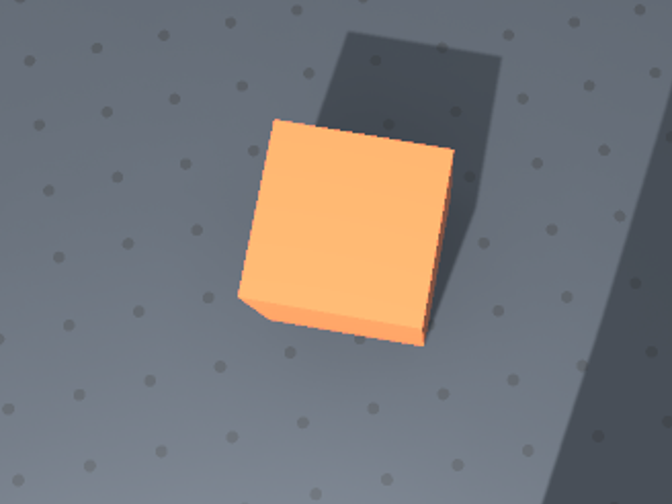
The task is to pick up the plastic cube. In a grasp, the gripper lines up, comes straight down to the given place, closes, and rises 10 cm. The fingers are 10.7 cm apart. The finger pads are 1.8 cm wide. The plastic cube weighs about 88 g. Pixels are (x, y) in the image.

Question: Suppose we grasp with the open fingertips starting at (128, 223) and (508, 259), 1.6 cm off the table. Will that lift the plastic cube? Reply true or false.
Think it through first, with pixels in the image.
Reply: Way in: clear.
The fingers overlap it by 3.0 cm from their tips.
Width at the pads: 4.5 cm
Once gripped, the pads press on it head-on.
Weight: about 88 g
Center of mass: (354, 241), 0.1 cm horizontally from the middle of where it's gripped
The pads can hold that.
Answer: true
